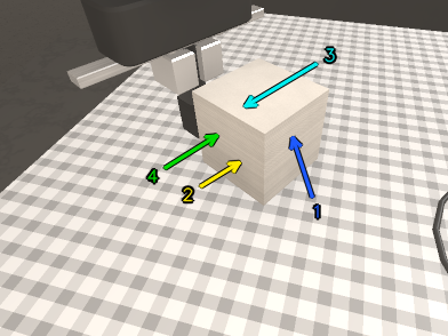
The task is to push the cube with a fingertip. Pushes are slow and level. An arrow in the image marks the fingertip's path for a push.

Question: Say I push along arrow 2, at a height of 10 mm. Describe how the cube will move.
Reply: It slides along with almost no turn.
